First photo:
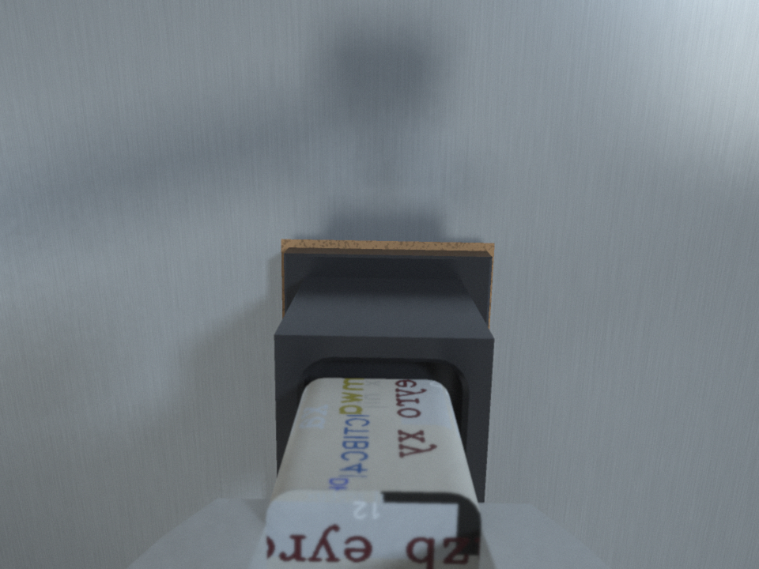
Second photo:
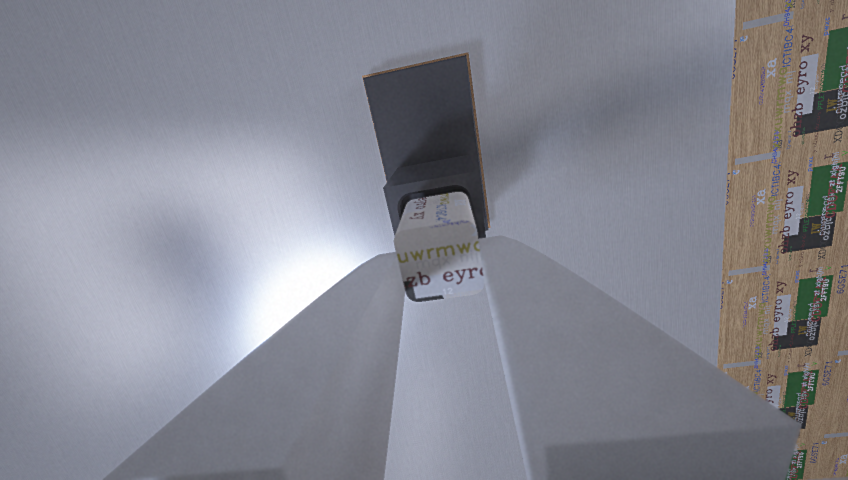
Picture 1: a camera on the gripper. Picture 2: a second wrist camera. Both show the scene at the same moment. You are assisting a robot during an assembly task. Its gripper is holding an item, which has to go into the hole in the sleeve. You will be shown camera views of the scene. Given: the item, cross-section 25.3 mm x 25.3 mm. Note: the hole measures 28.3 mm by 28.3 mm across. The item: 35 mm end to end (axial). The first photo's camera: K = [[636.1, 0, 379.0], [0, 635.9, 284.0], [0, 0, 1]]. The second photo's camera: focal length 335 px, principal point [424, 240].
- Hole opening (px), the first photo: [382, 438]
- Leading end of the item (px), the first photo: [375, 447]
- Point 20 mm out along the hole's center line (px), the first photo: [382, 500]
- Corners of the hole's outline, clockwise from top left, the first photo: [302, 361], [465, 364], [457, 510], [303, 507]
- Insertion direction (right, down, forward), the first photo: [0.00, -0.23, 0.97]
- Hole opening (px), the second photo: [437, 224]
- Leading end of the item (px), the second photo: [440, 225]
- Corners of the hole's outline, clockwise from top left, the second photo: [397, 197], [466, 185], [476, 249], [411, 259]
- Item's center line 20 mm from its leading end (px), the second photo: [440, 244]
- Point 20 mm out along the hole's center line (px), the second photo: [436, 242]
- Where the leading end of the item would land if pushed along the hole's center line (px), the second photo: [440, 223]
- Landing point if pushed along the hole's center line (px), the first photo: [375, 439]
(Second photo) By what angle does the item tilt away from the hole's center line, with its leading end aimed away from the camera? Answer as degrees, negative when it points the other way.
0
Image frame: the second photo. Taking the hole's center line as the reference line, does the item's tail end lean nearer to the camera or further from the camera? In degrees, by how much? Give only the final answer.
0 degrees
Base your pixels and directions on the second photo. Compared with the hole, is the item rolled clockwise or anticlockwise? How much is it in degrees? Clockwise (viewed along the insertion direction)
0 degrees
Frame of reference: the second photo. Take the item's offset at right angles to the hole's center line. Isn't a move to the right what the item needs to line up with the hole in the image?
No
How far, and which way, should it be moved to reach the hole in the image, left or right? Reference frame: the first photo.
1.2 mm right
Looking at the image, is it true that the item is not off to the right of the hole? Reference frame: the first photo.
Yes
